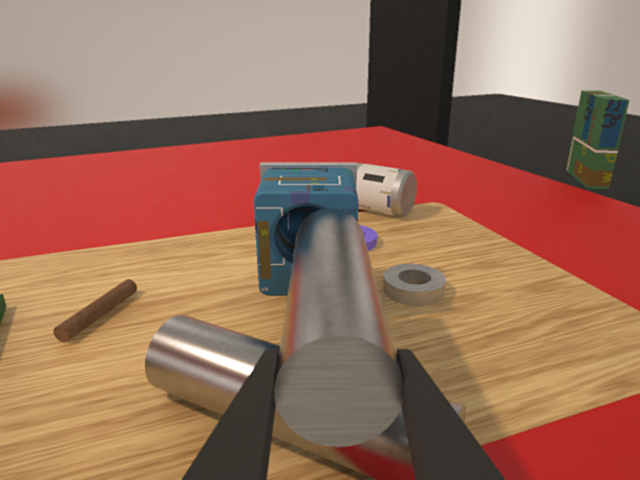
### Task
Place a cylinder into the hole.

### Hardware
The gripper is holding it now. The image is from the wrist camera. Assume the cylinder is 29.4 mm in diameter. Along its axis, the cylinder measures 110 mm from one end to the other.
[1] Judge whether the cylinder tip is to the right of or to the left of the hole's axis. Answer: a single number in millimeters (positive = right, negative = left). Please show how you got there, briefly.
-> Tip at (329, 241), hole at (307, 239)
Gap along the axis ≈ 7.4 mm
Pushed straight in, it lands at (329, 235)
Its miss has a component of 22.6 px right
Scale that way ≈ 2.25 px/mm
Offset = 22.6 / 2.25 = 10.0 mm
=> 10.0

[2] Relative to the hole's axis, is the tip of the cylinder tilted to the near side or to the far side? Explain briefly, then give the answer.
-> If it were straight, the cylinder would be seen about 23° from end-on
It's seen about 18° from end-on
Its back end leans 23 - 18 = 5° to the near side, so its tip points to the far side
=> Far side

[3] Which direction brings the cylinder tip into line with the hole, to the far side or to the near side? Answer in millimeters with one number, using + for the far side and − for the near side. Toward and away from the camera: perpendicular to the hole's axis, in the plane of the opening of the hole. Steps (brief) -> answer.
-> Tip at (329, 241), hole at (307, 239)
Gap along the axis ≈ 7.4 mm
Pushed straight in, it lands at (329, 235)
Its miss has a component of 4.7 px to the near side
Scale that way ≈ 2.07 px/mm
Offset = 4.7 / 2.07 = 2.3 mm
=> 2.3
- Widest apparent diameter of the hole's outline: 67 px
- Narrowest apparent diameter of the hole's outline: 61 px
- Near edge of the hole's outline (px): (307, 207)
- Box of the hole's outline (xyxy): [273, 207, 340, 268]
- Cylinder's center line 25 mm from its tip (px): (331, 261)
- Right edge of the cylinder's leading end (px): (363, 242)
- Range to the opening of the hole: 22.7 cm
